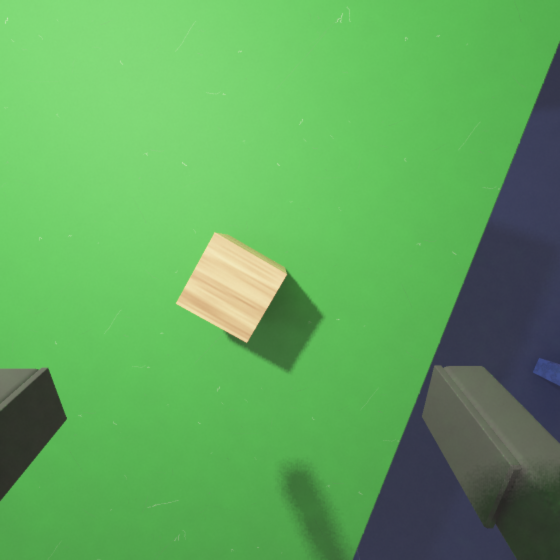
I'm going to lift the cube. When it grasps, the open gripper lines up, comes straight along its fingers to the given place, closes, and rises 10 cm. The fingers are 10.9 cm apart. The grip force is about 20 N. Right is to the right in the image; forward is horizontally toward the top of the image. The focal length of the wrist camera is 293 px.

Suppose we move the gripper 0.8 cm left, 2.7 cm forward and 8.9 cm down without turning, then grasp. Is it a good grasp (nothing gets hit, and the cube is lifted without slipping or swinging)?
No

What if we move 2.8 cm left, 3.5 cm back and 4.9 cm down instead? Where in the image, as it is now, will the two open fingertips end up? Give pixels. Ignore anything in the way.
(83, 411) and (312, 409)

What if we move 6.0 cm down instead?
(148, 332) and (366, 331)
